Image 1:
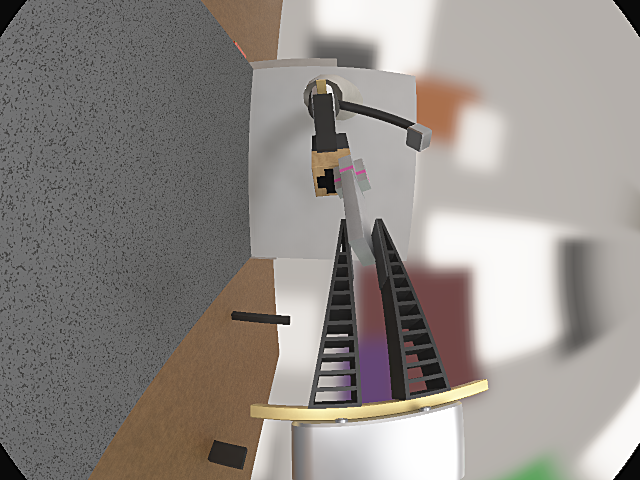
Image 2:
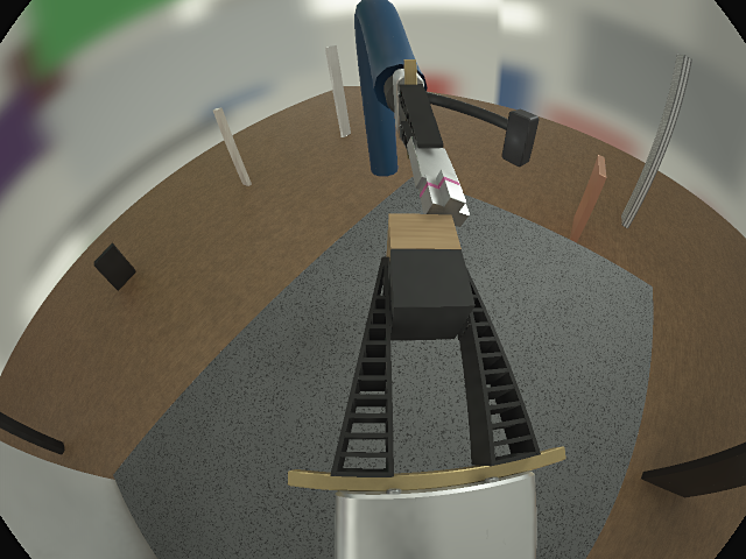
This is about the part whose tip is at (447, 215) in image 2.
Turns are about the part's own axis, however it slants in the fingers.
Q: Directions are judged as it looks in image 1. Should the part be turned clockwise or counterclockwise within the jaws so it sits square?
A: clockwise
